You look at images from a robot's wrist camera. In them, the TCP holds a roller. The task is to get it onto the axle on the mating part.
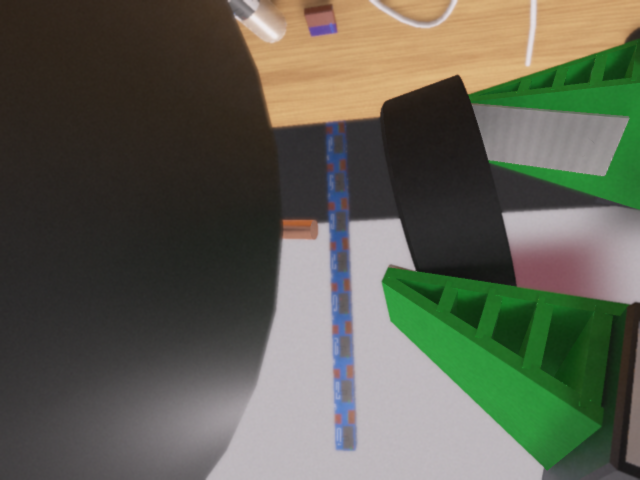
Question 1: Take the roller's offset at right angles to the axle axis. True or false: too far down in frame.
False

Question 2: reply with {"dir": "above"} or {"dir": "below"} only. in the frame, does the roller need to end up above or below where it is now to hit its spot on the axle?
{"dir": "below"}

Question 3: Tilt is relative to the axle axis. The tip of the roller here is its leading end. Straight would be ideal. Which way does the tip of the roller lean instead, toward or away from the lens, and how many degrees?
Toward the lens, 5°

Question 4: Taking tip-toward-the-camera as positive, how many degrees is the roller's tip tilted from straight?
5 degrees

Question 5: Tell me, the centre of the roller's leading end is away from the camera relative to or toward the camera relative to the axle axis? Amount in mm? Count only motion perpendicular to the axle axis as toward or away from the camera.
5.8 mm toward

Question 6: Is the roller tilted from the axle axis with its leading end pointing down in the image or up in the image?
Down

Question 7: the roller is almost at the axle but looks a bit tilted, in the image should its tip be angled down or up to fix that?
its tip should be angled up.

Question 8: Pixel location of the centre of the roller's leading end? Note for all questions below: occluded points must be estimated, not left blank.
(412, 208)

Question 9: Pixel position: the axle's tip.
(314, 229)

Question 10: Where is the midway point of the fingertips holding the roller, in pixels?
(431, 199)

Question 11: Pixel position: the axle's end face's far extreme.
(318, 229)

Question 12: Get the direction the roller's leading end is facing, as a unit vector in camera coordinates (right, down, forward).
[-0.91, 0.24, 0.33]

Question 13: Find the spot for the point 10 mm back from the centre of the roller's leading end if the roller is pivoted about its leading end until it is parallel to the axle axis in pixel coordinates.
(465, 207)

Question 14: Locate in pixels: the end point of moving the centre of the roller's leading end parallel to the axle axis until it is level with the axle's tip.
(303, 209)

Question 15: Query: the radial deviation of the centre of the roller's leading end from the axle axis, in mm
7.5
